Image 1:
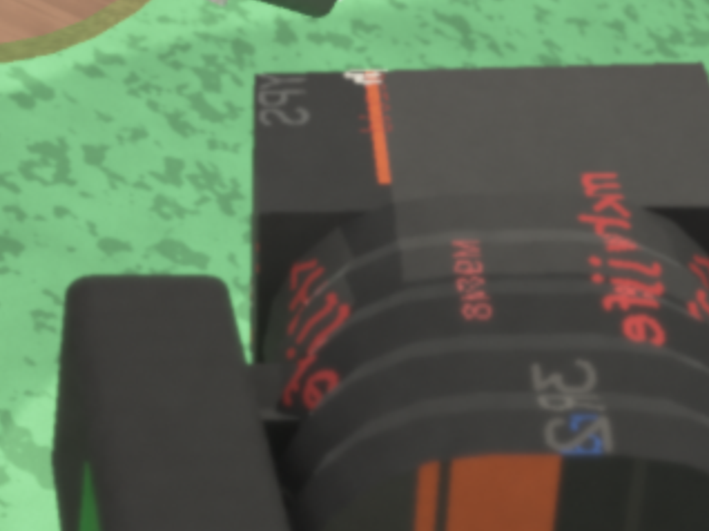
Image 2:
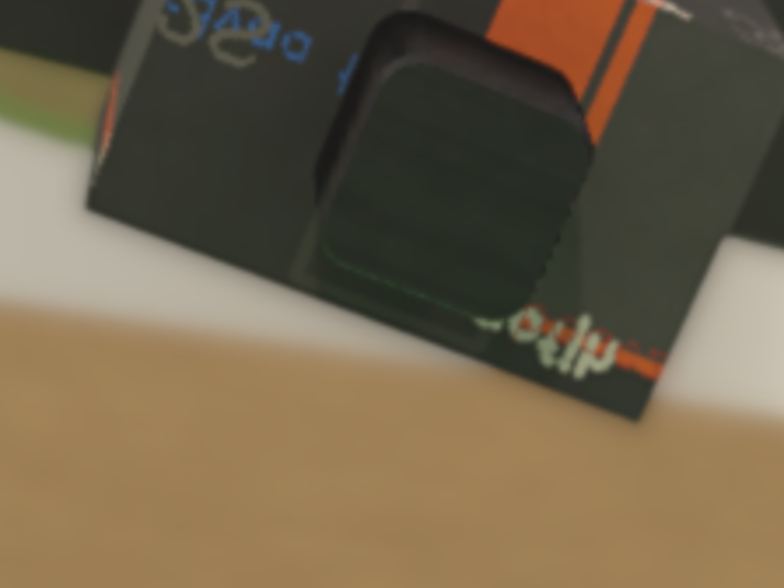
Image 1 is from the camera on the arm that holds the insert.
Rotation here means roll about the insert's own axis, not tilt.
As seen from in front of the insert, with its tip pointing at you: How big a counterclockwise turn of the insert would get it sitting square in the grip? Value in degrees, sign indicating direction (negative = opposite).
6
